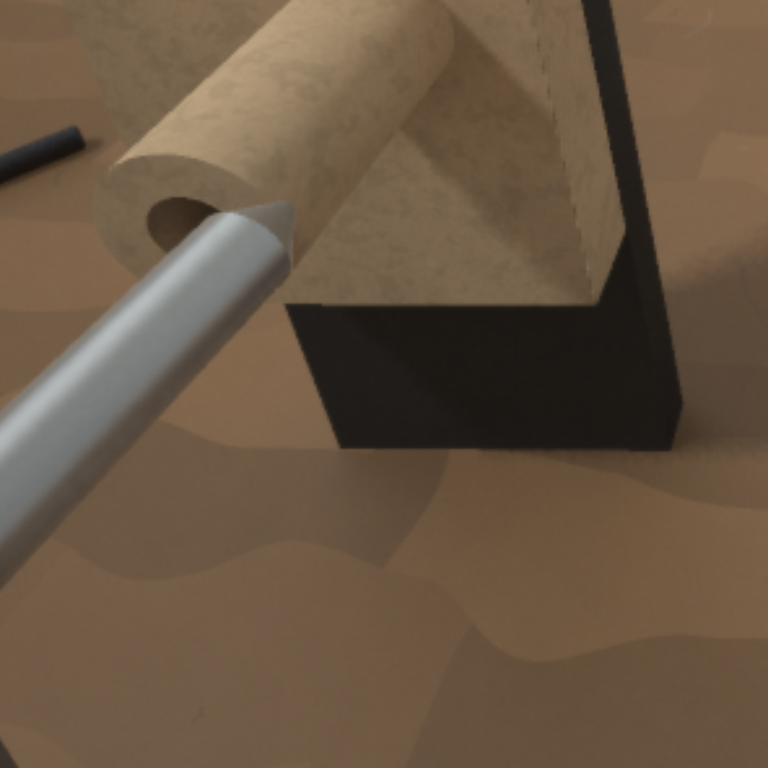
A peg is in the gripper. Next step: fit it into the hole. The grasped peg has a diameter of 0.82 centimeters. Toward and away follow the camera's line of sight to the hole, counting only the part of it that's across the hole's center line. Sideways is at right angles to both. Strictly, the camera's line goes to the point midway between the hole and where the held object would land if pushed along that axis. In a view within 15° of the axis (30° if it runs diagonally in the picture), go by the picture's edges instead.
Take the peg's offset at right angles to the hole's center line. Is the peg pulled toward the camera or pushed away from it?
pulled
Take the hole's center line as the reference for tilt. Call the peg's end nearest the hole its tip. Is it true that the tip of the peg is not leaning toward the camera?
No
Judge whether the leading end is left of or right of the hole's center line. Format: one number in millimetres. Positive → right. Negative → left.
4.8
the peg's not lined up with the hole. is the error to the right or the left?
to the right
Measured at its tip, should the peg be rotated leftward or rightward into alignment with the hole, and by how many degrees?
Leftward, 5°
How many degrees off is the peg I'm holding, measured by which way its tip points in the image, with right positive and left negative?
5°
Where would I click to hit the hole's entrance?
[193, 232]
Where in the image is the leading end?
[286, 208]
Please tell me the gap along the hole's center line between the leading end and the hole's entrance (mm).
1.3 mm
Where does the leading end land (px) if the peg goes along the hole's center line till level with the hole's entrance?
[294, 198]
